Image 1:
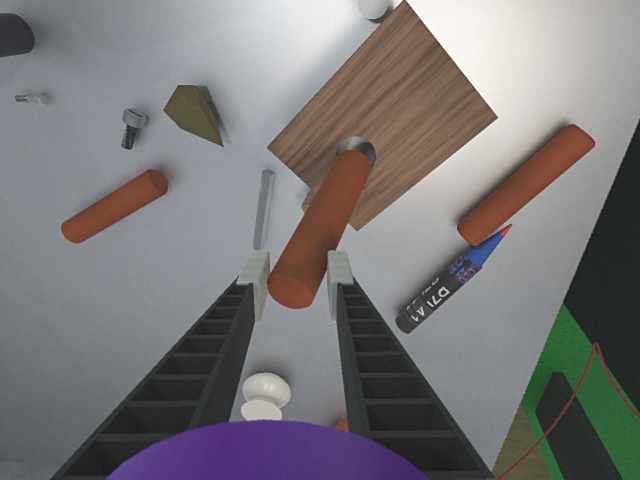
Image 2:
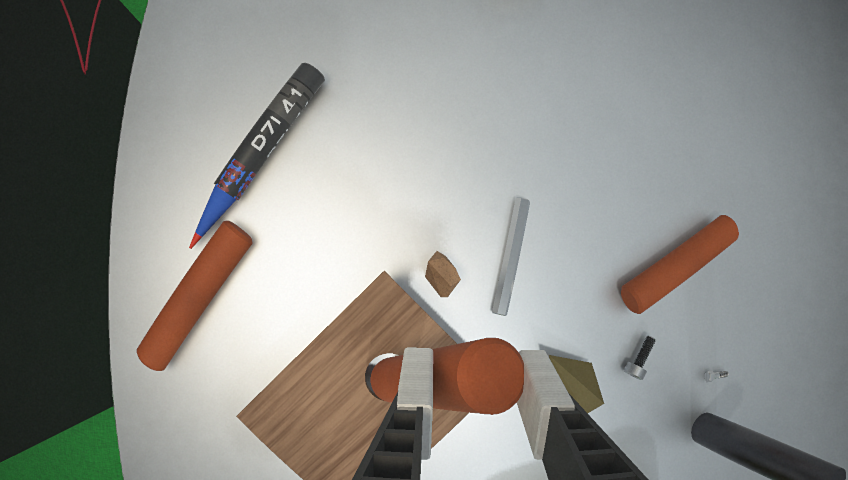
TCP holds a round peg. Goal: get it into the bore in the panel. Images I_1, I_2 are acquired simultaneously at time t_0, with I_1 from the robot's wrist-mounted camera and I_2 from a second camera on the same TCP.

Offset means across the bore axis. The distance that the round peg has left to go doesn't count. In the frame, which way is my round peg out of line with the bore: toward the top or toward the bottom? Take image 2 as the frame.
top
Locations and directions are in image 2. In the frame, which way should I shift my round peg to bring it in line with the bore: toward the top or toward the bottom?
bottom
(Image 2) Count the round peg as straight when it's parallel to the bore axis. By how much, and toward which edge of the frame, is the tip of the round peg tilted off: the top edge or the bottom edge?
13° toward the bottom edge
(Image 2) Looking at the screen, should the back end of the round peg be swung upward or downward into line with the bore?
downward
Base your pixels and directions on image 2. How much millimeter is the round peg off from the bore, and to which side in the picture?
0.8 mm to the right
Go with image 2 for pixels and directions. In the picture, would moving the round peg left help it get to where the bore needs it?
Yes
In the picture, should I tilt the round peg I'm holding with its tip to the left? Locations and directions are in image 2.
No
